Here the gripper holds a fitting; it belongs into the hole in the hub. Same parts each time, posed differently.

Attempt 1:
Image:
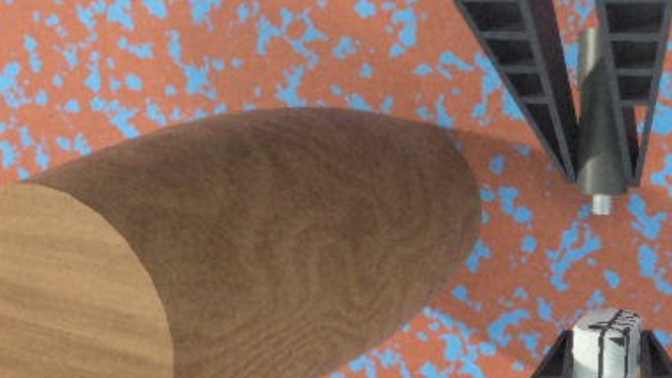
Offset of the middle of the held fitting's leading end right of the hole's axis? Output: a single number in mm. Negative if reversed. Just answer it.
0.0

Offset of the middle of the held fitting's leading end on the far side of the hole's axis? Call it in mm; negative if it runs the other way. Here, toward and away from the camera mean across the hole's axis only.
0.0

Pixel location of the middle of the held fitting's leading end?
(601, 213)

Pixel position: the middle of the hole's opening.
(597, 327)

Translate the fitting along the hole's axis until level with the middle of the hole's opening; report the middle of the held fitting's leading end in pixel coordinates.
(597, 327)

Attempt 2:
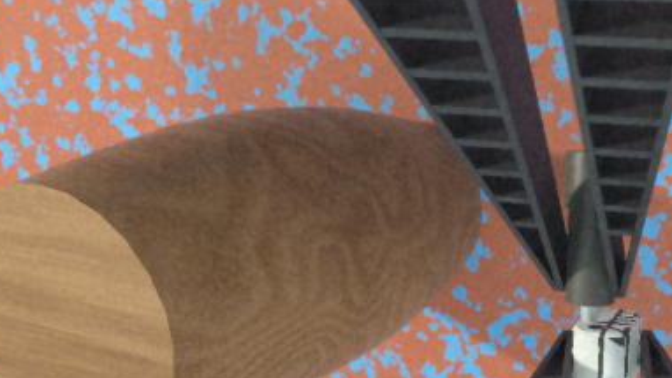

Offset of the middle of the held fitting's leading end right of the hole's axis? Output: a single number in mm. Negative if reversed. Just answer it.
-2.2

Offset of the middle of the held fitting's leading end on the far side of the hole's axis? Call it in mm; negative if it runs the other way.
2.1

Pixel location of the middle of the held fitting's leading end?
(589, 320)

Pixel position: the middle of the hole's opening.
(597, 327)

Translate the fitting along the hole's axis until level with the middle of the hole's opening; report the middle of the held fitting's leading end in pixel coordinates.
(589, 324)
